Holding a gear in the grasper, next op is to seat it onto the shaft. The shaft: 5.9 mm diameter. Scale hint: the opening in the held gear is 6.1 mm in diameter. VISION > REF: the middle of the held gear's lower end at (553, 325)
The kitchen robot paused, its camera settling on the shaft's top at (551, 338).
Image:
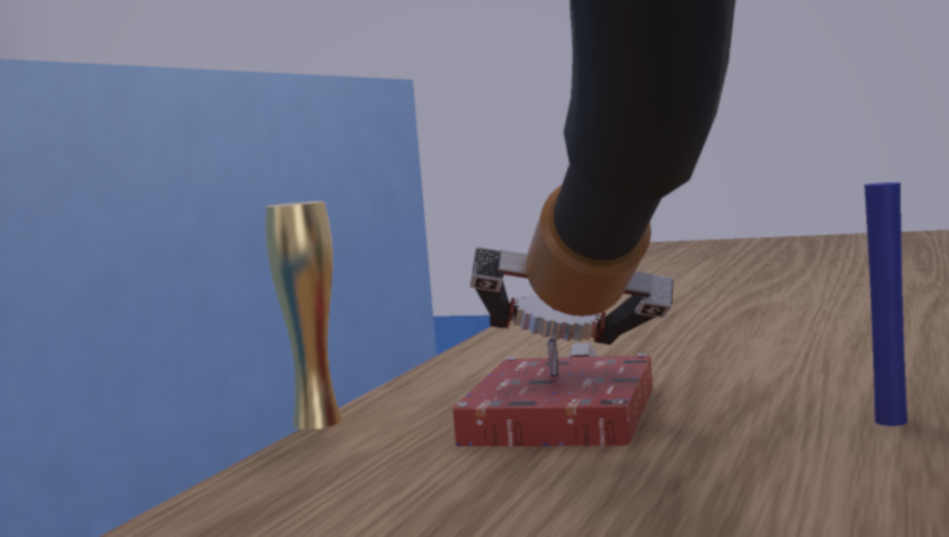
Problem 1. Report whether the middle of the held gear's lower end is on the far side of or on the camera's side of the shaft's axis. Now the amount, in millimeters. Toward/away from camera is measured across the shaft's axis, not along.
Can't tell exactly from this view: probably between 3.0 mm to the camera's side and 12.0 mm to the far side. A closer look or another angle would help.

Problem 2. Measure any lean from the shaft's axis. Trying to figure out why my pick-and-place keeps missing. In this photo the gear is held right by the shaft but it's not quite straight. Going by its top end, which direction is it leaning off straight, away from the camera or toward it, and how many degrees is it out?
Toward the camera, 8°

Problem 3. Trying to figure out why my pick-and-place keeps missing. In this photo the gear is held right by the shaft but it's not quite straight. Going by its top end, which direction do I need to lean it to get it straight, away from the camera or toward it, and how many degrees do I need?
Away from the camera, 8°

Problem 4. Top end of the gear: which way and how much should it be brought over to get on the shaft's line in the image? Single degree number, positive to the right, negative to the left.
-14°

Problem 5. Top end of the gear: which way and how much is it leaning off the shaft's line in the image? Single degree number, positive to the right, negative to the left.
14°

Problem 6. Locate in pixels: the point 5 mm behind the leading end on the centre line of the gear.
(555, 317)

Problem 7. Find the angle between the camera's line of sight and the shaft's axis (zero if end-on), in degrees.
79°

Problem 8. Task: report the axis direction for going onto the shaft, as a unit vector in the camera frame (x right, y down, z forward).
[0.08, 0.99, 0.12]

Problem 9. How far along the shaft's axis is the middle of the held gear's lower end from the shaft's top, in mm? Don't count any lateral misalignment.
8.1 mm

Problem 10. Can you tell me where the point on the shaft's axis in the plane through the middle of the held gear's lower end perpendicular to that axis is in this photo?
(550, 325)

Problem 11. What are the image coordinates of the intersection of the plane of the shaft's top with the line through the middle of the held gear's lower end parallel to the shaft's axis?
(554, 338)
